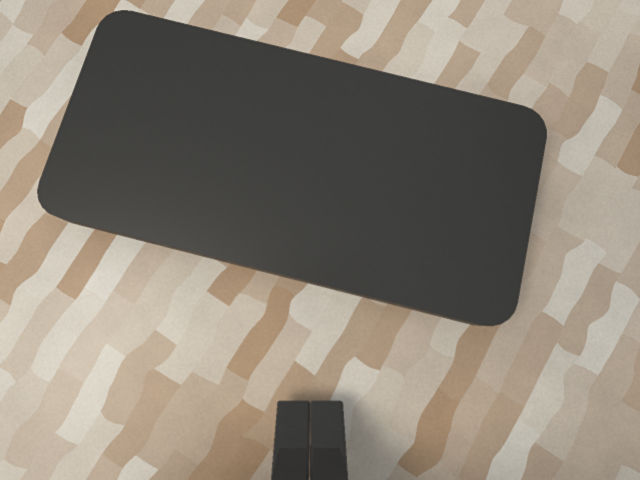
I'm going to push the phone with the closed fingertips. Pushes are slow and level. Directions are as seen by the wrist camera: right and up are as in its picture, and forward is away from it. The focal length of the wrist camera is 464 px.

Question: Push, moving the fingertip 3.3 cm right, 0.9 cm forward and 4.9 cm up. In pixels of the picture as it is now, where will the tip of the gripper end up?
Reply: (412, 245)

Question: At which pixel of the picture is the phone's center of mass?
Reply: (298, 164)

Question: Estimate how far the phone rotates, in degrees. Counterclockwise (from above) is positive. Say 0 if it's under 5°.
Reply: 15

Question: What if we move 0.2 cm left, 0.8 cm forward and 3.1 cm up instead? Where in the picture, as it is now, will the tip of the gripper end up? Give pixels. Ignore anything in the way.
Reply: (304, 300)

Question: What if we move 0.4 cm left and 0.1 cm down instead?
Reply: (295, 410)

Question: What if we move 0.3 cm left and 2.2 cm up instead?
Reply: (300, 335)

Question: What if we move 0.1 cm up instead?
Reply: (310, 402)
